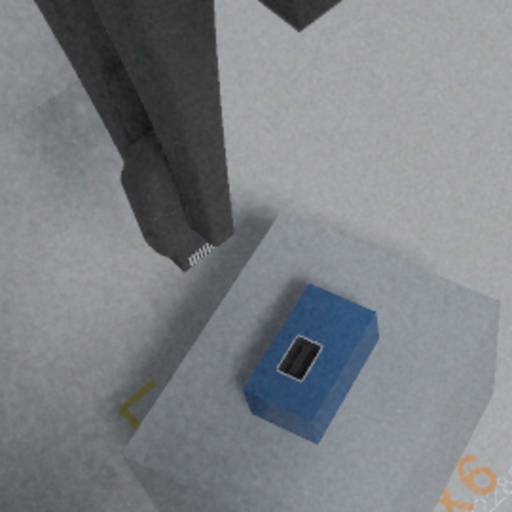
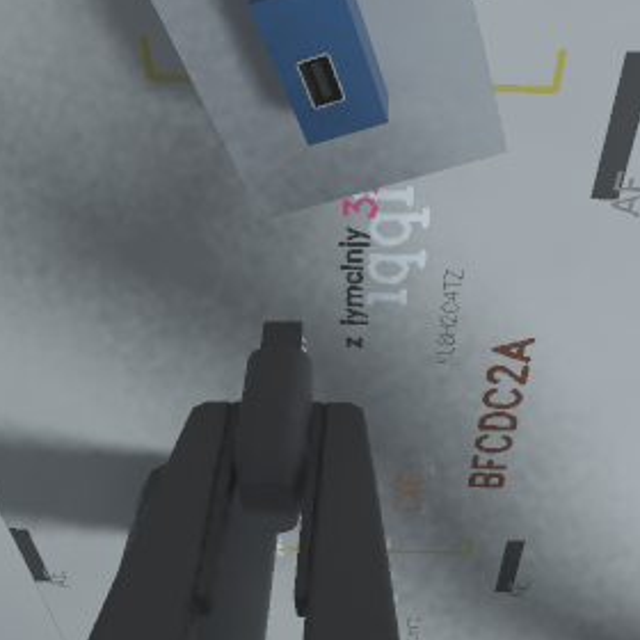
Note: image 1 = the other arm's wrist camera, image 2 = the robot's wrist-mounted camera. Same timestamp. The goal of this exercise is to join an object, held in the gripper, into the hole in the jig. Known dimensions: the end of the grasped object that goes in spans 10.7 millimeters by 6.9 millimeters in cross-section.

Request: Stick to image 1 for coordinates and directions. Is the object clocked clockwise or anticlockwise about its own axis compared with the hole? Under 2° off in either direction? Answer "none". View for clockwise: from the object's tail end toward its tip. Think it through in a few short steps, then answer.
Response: Across its tip, its midline runs from (174, 263) to (213, 231)
Matched to the hole, that would run from (180, 267) to (207, 227)
So it's rolled about 18° clockwise
So: Clockwise
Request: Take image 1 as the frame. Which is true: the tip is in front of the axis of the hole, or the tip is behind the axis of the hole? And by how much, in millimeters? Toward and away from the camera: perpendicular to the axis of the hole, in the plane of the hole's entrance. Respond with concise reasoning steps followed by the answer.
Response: Image 1: tip at (194, 247), hole at (299, 358)
Image 2: tip at (285, 343), hole at (321, 81)
Let g be the gap along the axis, d the offset away from image 1's camera, and s the offset to the right in image 1
s ≈ -15.8 mm
In image 1 it looks 27.7 mm out along the axis: 0.46 g + 0.89 d + 0.05 s = 27.7
In image 2 it looks 45.1 mm out along the axis: 0.42 g - 0.25 d - 0.88 s = 45.1
Solving: g = 71.4 mm, d = -4.9 mm
So: 4.9 mm in front
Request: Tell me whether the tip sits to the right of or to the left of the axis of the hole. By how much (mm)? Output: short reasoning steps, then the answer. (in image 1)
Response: Tip at (194, 247), hole at (299, 358)
Gap along the axis ≈ 72.1 mm
Pushed straight in, it lands at (246, 392)
Its miss has a component of 60.7 px to the left
Scale that way ≈ 3.84 px/mm
Offset = 60.7 / 3.84 = 15.8 mm
So: 15.8 mm left
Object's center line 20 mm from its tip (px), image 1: (175, 194)
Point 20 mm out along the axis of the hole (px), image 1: (290, 322)
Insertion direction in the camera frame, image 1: [0.03, 0.49, 0.87]
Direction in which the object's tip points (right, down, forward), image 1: [0.01, 0.48, 0.88]
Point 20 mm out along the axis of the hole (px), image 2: (315, 122)
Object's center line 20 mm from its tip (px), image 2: (277, 427)
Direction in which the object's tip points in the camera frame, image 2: [-0.02, -0.68, 0.74]
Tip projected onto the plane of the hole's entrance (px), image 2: (314, 145)
